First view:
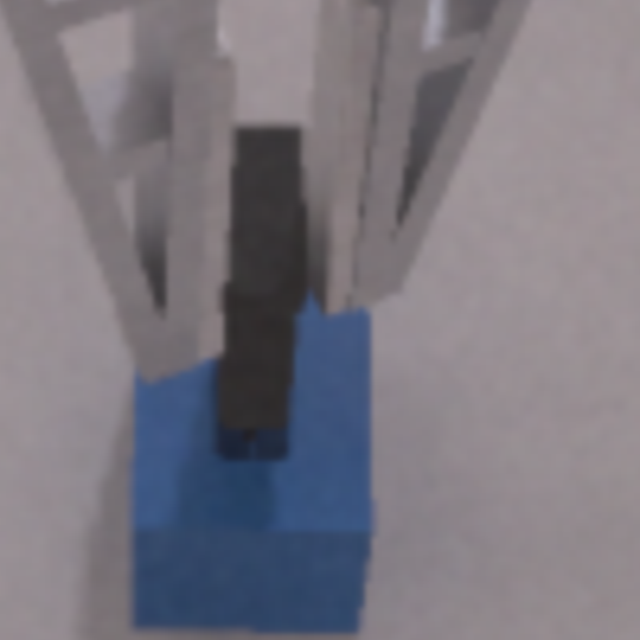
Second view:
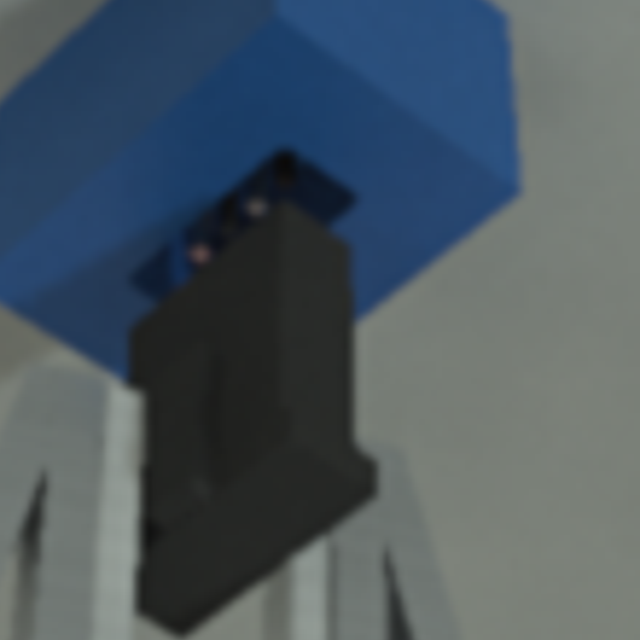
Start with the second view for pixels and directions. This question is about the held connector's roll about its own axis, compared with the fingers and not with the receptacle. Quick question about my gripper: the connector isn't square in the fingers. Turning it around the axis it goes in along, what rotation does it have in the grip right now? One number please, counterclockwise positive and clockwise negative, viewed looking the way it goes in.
-24°
